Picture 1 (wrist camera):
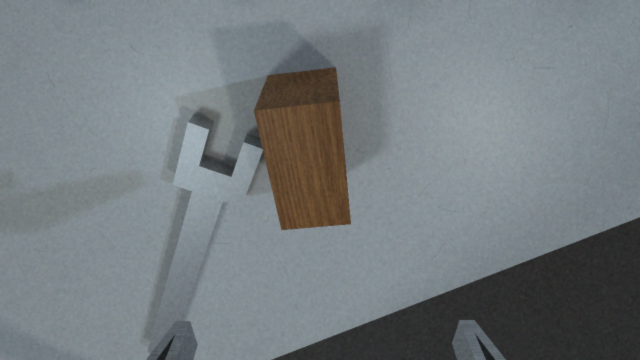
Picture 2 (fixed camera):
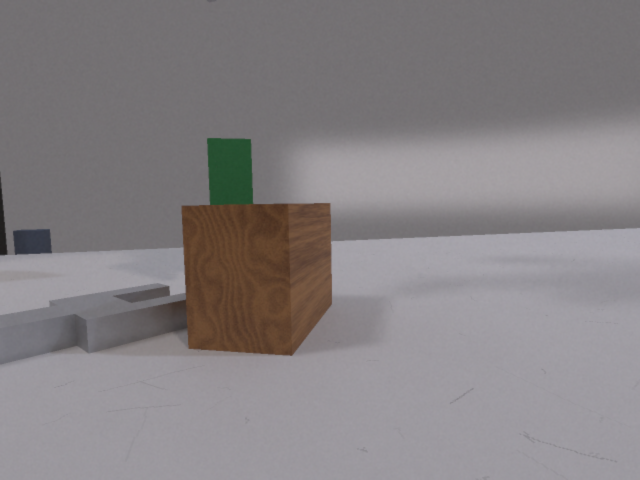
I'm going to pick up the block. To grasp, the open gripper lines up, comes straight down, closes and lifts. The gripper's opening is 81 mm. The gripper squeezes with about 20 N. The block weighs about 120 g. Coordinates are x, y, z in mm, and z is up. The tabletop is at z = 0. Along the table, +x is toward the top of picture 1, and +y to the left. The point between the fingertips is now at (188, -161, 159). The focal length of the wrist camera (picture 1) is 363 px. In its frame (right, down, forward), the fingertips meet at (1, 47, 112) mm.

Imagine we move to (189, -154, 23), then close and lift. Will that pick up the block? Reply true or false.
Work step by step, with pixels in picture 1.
Open fingertips: (246, 133) and (376, 132)
Their height above the table: 23 mm
Way in: clear.
The fingers overlap it by 34 mm from their tips.
Width at the pads: 43 mm
Once gripped, the pads press on it about 5° from head-on.
Weight: about 120 g
Center of mass: (308, 148), 8 mm horizontally from the middle of where it's gripped
The pads can hold that.
Answer: true

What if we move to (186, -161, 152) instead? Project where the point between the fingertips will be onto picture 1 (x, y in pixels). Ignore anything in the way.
(324, 316)

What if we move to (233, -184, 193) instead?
(466, 351)

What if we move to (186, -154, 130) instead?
(304, 265)

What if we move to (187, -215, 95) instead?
(440, 208)

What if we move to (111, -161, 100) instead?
(322, 318)

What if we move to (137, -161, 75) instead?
(322, 254)
